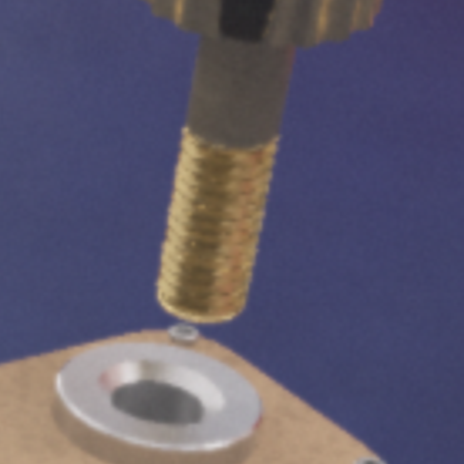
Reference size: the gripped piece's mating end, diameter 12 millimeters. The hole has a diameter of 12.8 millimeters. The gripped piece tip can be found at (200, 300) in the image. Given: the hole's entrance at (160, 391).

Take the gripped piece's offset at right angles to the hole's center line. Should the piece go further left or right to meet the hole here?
left

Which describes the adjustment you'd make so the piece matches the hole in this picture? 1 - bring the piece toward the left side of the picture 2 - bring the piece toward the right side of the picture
1

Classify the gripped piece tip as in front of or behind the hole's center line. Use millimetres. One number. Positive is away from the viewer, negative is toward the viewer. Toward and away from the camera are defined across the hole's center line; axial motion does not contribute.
+5.6

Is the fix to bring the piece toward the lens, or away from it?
Toward the lens, 5.6 mm.

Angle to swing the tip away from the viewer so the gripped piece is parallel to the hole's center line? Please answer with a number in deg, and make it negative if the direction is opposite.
-5.7

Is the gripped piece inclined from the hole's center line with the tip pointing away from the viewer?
Yes

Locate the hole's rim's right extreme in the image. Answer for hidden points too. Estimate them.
(207, 400)

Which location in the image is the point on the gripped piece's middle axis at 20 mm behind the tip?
(223, 171)

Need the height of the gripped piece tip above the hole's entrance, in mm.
11.9

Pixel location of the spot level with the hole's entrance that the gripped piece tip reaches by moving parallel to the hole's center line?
(184, 376)

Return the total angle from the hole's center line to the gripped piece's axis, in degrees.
5.8
